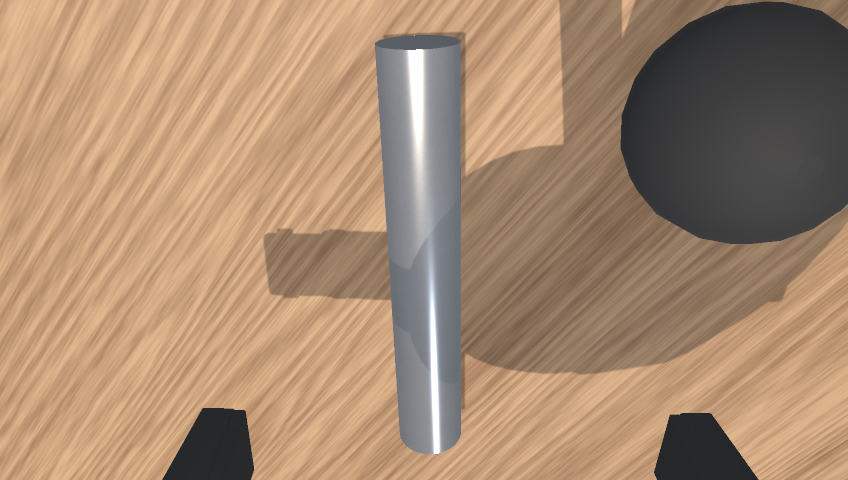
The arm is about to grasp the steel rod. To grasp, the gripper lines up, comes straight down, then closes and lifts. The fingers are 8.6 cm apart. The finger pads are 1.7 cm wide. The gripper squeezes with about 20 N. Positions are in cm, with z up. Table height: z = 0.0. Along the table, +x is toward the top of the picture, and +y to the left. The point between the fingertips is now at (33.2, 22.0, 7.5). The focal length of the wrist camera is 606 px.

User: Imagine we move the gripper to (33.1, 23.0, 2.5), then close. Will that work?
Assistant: No.

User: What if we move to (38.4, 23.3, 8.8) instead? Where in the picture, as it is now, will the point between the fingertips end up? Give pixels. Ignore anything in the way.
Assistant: (388, 256)
